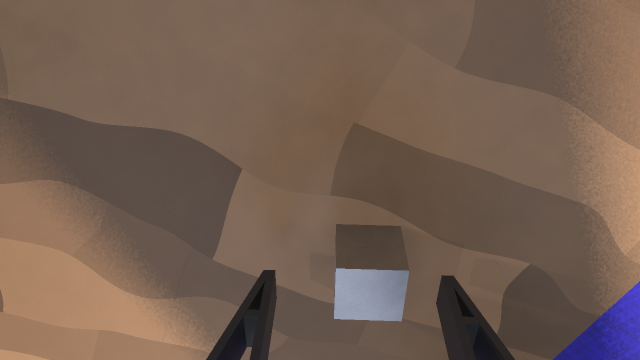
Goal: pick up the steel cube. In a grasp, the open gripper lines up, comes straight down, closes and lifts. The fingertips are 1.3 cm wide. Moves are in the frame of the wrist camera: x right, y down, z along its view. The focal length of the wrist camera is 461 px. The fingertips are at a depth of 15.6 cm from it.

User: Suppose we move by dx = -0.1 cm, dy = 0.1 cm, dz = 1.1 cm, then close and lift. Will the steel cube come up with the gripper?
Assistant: Yes.

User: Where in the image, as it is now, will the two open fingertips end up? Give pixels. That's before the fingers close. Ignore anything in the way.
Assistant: (276, 279) and (427, 284)
